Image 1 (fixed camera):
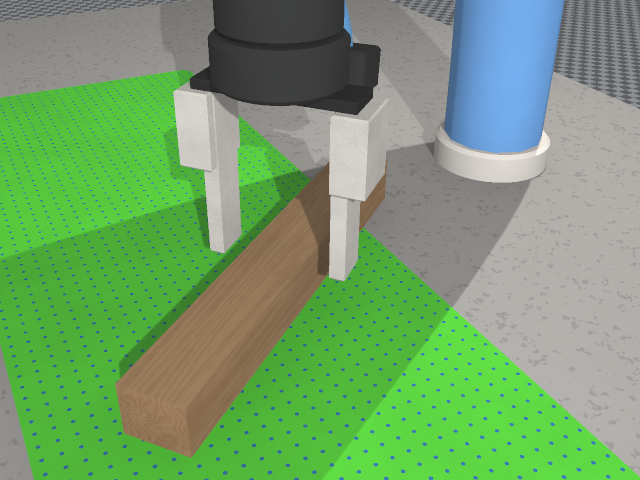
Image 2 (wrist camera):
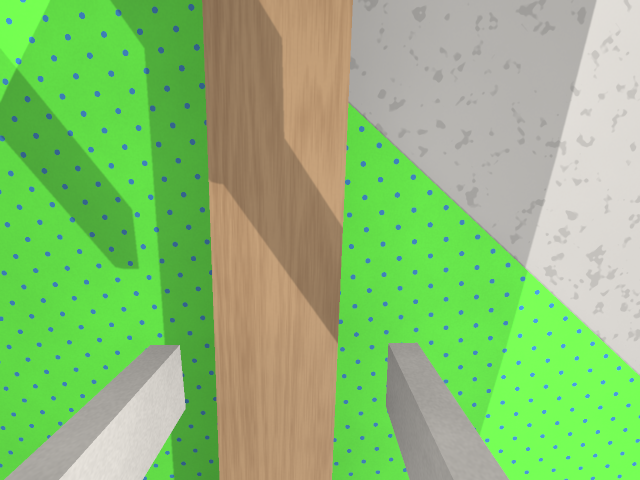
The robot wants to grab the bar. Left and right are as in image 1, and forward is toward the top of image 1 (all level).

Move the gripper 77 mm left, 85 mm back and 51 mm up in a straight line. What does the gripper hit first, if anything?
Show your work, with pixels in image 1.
Path of the gripper's tip: (283, 257) to (97, 265)
Height above the table: 26 mm to 77 mm
Nothing is in the way.
Answer: Nothing
